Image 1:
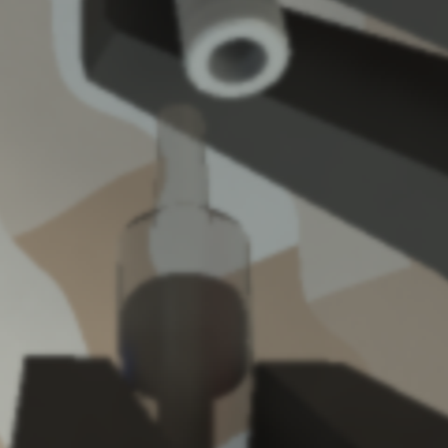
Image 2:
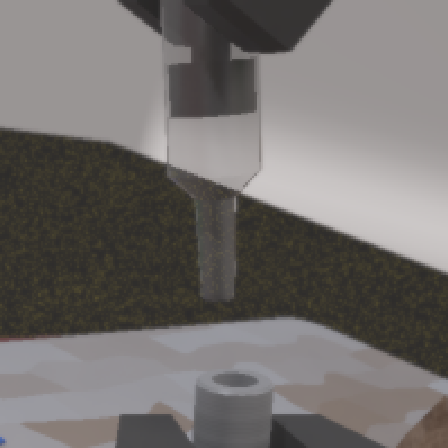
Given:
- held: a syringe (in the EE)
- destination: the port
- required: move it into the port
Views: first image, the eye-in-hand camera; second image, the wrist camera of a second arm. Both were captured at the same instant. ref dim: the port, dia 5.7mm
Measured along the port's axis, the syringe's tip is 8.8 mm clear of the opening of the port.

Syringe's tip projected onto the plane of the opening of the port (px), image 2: (214, 364)
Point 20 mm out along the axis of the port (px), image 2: (246, 217)
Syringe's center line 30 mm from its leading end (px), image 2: (210, 45)
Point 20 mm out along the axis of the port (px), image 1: (263, 213)
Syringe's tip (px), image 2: (218, 297)
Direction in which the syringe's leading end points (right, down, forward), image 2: [0.08, 0.95, 0.31]
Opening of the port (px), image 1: (237, 61)

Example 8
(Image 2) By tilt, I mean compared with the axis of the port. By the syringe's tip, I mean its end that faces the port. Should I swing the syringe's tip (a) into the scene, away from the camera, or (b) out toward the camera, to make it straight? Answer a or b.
a

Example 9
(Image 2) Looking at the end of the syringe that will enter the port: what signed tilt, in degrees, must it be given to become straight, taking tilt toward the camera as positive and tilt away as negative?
-2°
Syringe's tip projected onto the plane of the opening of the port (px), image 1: (171, 55)
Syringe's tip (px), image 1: (179, 119)

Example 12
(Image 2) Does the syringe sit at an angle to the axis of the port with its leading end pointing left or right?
Right

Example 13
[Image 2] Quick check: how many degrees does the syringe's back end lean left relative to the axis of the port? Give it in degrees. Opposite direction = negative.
5
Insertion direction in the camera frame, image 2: [0.00, 0.93, 0.36]
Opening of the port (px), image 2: (235, 379)

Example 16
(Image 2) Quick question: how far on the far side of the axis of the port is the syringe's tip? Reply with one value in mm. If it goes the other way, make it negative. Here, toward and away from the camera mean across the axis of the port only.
5.7

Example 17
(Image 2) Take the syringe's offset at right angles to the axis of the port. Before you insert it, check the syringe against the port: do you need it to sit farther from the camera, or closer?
Closer
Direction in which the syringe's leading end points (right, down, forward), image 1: [0.09, -0.79, 0.61]
